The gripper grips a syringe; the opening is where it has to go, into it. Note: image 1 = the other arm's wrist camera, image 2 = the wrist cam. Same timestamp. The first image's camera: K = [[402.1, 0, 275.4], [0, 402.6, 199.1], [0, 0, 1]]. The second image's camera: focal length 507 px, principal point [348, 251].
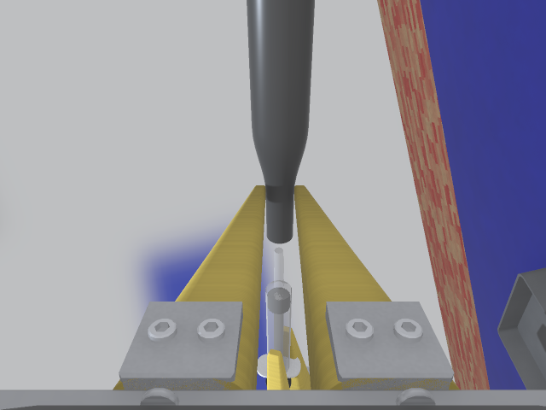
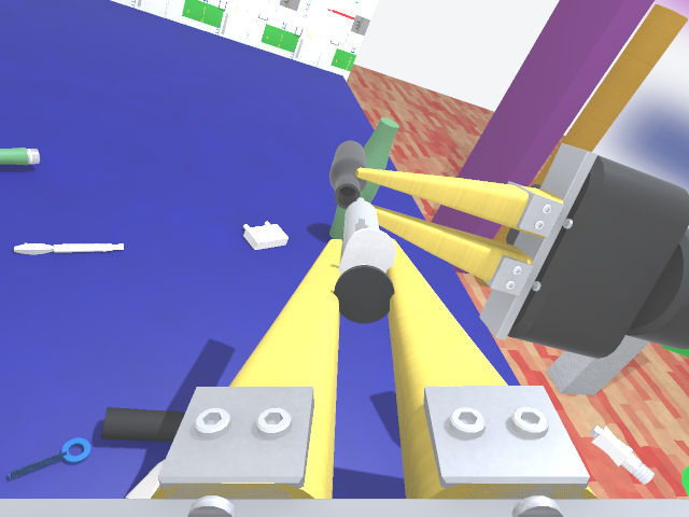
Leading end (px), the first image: [278, 250]
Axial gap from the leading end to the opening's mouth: 3.4 mm
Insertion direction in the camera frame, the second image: [0.01, -0.31, 0.95]
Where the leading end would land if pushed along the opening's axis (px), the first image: [278, 244]
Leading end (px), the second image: [360, 201]
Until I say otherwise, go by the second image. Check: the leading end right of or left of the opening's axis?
Right
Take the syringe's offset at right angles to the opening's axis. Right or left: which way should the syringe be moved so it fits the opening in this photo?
left
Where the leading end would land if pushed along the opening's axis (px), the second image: [360, 200]
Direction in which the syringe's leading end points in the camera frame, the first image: [0.00, -0.81, -0.58]
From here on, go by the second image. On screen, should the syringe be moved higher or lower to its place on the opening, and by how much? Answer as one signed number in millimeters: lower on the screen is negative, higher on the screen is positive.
+1.5 mm
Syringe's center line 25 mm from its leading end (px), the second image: [361, 216]
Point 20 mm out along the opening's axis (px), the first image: [279, 269]
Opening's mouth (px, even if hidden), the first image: [279, 235]
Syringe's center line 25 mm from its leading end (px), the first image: [278, 292]
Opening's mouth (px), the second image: [347, 196]
